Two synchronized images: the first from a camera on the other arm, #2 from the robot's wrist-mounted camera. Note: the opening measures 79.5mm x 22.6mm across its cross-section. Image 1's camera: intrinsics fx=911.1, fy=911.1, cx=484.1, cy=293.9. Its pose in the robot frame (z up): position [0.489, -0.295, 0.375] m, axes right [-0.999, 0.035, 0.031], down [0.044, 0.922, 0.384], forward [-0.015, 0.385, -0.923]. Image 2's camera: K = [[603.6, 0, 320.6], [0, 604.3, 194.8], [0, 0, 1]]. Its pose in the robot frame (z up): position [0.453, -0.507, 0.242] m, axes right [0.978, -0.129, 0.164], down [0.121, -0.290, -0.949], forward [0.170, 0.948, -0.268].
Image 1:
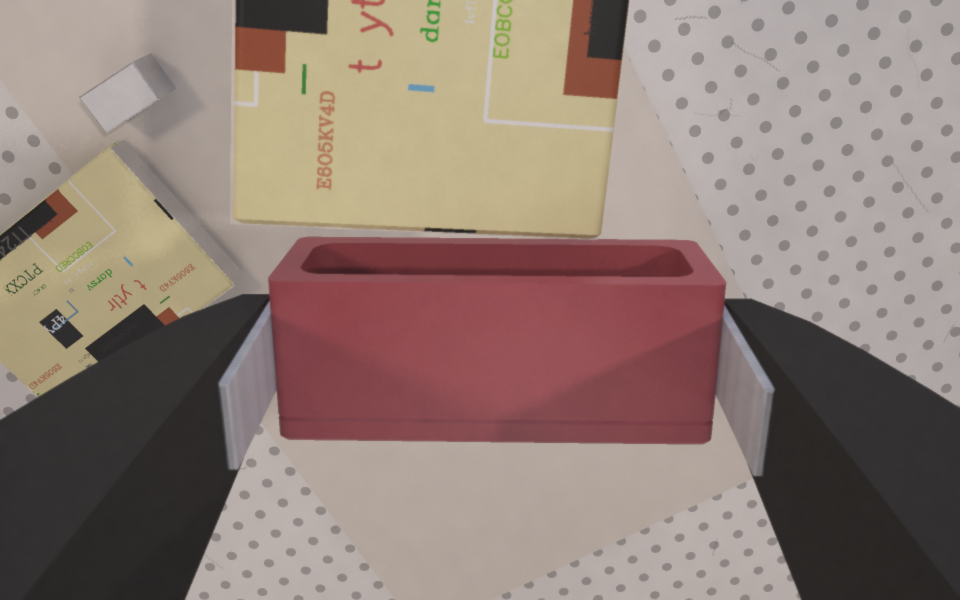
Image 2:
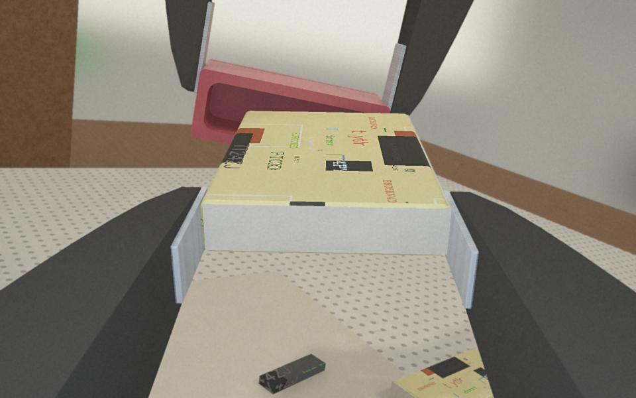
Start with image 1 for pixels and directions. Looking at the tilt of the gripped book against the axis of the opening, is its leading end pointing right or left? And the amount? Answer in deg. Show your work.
Leading end at (419, 224)
30 mm back along its center line: (429, 74)
If it were straight, that would be at (416, 74)
The difference has a component of 12.7 px right
At about 5.13 px/mm, that's 12.7 / 5.13 = 2.5 mm
Its rear end leans asin(2.5 / 30) = 5° that way, so its leading end points left
So: left, 5°

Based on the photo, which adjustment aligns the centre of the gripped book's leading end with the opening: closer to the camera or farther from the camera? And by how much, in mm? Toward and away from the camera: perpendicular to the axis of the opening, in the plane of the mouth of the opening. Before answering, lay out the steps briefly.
Image 1: leading end at (419, 224), opening at (496, 258)
Image 2: leading end at (326, 129), opening at (291, 122)
Let g be the gap along the axis, d the offset away from image 1's camera, and s the offset to the right in image 1
s ≈ -15.9 mm
In image 1 it looks 6.9 mm out along the axis: 0.96 g + 0.29 d + 0.01 s = 6.9
In image 2 it looks 5.6 mm out along the axis: 0.23 g + 0.93 d - 0.28 s = 5.6
Solving: g = 7.5 mm, d = -0.6 mm
So: farther, 0.6 mm

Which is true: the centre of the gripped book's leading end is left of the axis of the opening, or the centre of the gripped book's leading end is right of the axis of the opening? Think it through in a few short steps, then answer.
Leading end at (419, 224), opening at (496, 258)
Gap along the axis ≈ 7.6 mm
Pushed straight in, it lands at (420, 260)
Its miss has a component of 76.6 px left
Scale that way ≈ 4.8 px/mm
Offset = 76.6 / 4.8 = 16.0 mm
So: left

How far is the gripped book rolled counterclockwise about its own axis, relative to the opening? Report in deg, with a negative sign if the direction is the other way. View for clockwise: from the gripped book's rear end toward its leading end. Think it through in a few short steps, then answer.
Across its leading end, its midline runs from (235, 216) to (589, 232)
Matched to the opening, that would run from (241, 209) to (596, 239)
So it's rolled about 12° counterclockwise
So: 12

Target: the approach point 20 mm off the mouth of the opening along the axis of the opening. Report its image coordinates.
(497, 164)

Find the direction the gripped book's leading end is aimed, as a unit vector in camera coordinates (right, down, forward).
[-0.09, 0.96, 0.27]

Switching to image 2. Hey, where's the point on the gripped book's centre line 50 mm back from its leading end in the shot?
(325, 166)

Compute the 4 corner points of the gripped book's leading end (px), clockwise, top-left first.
(246, 112), (407, 115), (404, 146), (247, 144)

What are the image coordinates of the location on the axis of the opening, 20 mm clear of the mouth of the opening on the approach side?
(292, 132)

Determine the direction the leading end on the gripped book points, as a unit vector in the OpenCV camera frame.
[0.01, -0.38, 0.92]

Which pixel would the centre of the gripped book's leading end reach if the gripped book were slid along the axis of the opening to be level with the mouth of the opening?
(324, 125)

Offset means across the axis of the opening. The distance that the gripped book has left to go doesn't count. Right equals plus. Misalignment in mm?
15.8 mm

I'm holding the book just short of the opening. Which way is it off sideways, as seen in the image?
Right.
